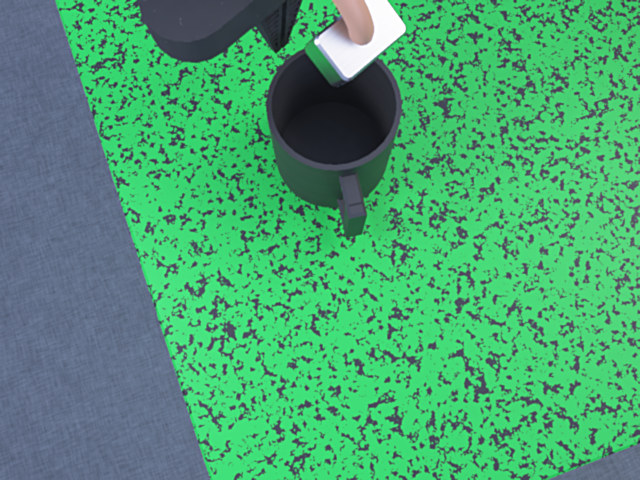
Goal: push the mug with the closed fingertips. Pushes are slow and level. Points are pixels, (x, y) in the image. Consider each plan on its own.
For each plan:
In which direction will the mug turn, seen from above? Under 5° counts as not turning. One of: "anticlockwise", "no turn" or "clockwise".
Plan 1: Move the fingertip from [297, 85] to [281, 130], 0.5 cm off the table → anticlockwise
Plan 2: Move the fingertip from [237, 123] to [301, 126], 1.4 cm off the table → clockwise
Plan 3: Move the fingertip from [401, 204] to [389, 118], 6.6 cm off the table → anticlockwise
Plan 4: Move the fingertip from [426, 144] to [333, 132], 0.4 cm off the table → anticlockwise
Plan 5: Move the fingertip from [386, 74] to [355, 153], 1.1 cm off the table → clockwise
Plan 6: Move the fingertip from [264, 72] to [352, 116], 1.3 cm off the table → clockwise
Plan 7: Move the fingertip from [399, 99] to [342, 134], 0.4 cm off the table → anticlockwise
